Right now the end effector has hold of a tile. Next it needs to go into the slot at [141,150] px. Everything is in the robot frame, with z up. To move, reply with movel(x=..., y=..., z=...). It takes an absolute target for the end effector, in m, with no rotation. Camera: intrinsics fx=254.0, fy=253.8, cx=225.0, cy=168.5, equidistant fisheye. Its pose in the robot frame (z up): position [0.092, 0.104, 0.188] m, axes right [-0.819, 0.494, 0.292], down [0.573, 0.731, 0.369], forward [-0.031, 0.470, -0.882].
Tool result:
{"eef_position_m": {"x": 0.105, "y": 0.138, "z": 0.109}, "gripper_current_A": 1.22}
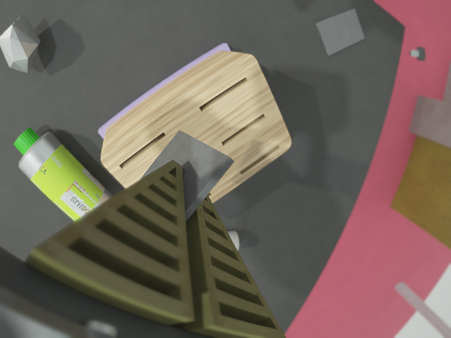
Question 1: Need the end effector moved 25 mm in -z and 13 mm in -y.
movel(x=0.105, y=0.125, z=0.084)
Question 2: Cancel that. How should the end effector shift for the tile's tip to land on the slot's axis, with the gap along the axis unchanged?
movel(x=0.115, y=0.141, z=0.109)
